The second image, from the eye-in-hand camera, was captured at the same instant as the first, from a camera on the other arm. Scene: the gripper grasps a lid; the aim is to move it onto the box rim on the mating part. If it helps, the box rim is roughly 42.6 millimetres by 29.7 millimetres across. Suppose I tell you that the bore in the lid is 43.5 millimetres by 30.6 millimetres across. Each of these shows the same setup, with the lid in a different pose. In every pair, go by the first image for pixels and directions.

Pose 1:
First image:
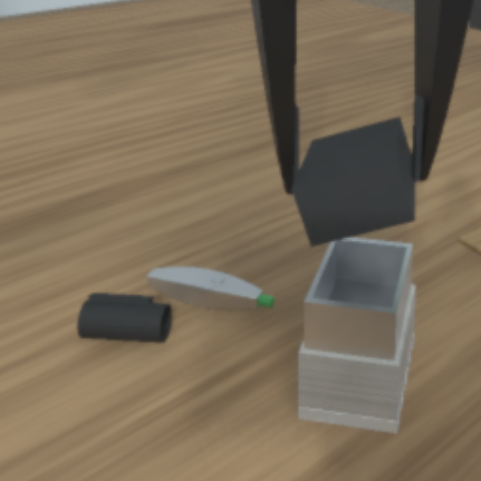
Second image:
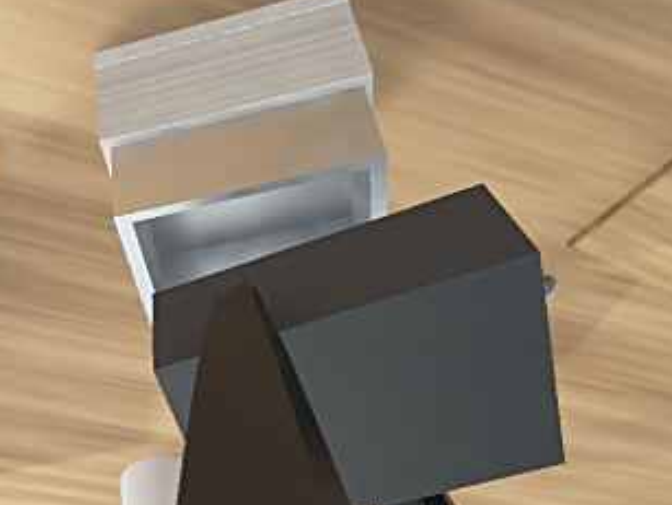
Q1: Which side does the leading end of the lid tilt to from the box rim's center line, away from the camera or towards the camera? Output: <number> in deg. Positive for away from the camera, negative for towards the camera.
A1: -5
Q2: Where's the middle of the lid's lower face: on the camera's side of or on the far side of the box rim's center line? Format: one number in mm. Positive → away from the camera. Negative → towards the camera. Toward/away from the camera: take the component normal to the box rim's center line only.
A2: 9
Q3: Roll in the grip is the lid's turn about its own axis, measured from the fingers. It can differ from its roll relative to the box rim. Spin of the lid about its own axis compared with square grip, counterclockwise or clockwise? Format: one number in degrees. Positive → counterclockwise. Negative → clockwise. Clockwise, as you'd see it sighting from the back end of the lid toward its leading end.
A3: -20
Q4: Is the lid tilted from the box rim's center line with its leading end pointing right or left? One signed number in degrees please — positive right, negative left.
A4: 18
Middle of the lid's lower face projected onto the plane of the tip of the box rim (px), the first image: (366,256)
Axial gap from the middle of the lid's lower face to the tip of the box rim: 21 mm

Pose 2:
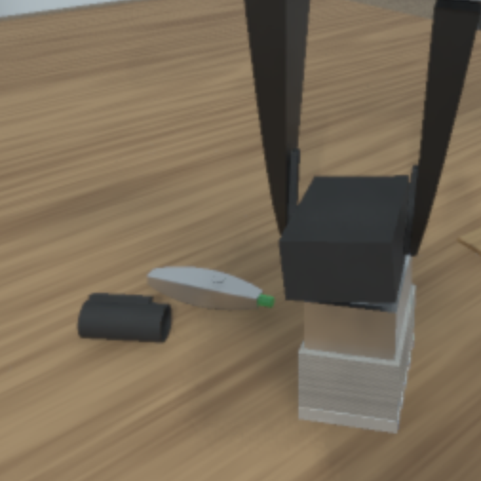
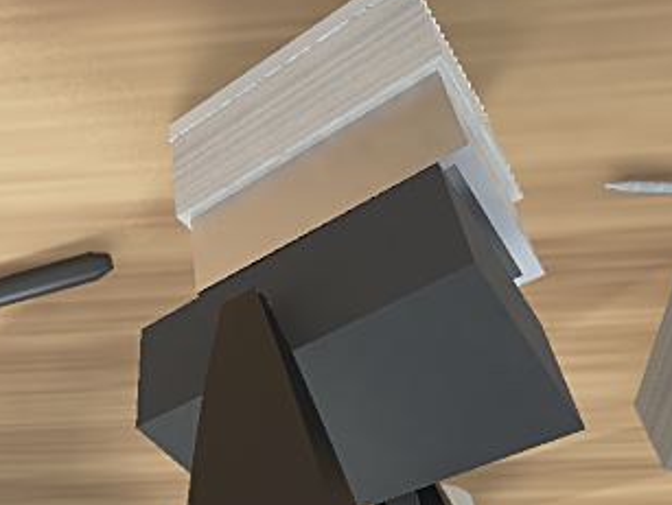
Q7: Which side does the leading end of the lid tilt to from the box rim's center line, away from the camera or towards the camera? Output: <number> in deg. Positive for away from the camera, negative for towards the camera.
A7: -1
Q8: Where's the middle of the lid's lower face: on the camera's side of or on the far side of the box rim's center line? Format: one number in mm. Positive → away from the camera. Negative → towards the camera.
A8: -5
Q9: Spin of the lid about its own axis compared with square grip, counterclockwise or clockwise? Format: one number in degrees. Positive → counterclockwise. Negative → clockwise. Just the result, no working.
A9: 0
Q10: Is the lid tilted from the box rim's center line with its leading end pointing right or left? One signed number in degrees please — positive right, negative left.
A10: 5
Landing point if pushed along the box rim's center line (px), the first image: (353,279)
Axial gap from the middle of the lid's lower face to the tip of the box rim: 7 mm

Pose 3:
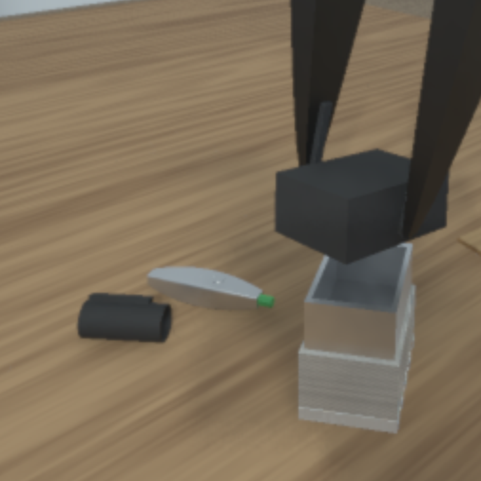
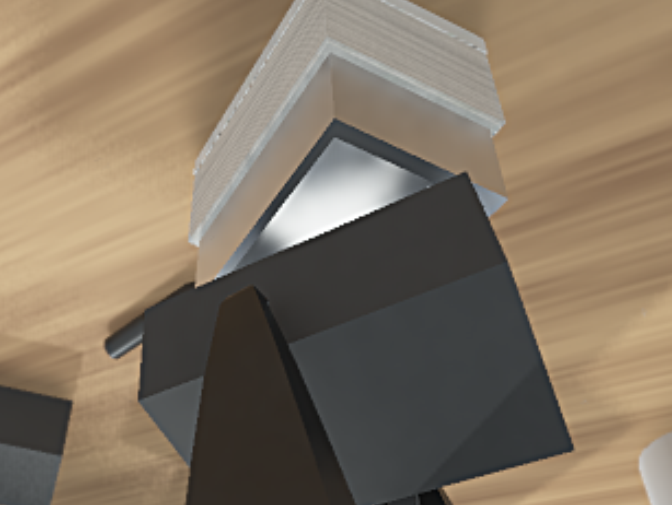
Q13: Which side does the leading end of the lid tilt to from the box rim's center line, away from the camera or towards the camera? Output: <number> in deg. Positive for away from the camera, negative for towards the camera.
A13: -8
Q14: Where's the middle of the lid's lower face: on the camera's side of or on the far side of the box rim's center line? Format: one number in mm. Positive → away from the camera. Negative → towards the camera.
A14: 0
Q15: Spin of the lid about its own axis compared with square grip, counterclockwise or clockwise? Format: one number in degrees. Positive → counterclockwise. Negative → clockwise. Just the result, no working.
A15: -9
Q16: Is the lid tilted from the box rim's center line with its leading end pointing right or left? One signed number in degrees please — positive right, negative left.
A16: -1
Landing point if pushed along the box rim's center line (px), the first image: (361,271)
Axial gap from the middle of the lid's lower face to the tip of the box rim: 16 mm

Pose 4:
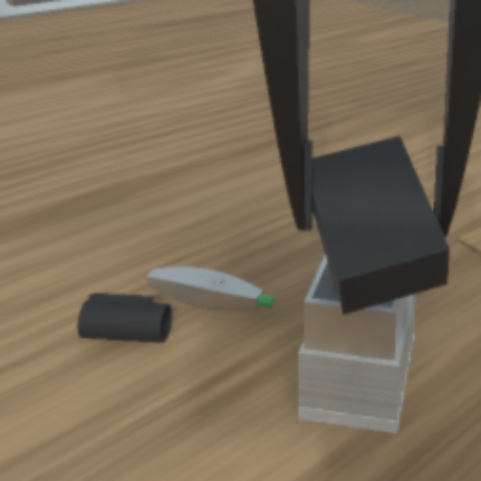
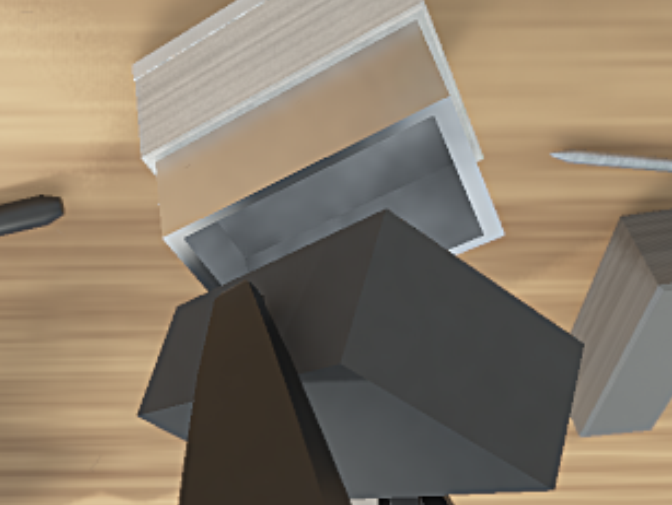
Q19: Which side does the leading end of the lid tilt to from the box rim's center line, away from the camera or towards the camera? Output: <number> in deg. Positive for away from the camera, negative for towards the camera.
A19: 27
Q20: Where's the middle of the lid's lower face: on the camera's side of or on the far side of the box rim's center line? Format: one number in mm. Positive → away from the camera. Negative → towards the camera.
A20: -2
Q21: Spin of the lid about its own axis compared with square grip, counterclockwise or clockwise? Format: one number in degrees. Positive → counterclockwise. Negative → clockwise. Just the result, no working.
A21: 20
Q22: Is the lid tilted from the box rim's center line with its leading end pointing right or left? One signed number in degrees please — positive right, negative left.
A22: 3
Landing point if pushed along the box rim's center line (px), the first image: (373,273)
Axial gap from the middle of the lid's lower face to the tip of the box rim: 14 mm
